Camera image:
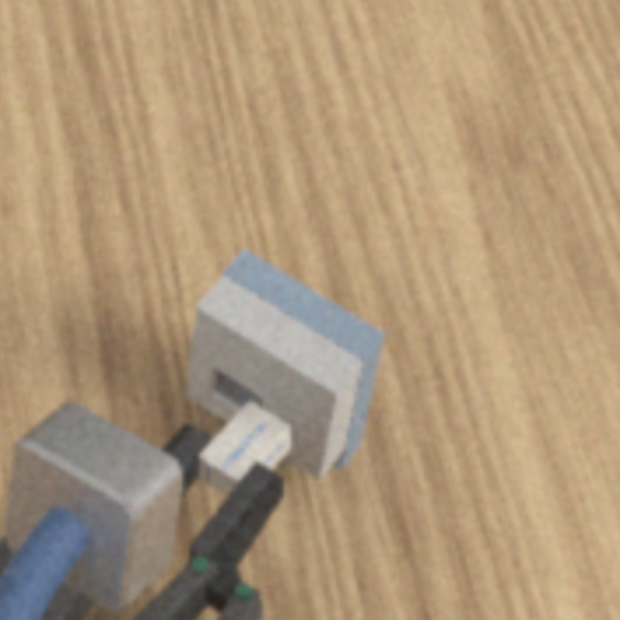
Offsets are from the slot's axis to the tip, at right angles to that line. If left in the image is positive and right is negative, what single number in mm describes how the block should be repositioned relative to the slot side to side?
+13.7 mm
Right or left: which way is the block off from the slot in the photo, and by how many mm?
Right, 13.7 mm
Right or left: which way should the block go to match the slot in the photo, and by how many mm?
Left, 13.7 mm
